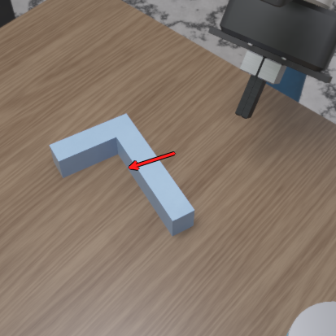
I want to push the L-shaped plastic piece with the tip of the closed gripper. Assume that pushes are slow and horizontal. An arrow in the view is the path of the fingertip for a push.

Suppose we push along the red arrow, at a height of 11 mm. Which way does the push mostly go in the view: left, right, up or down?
left

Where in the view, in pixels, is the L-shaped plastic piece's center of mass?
[127, 164]

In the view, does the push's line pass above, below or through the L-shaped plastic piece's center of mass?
Through it

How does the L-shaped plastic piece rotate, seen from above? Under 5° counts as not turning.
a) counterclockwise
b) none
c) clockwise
b
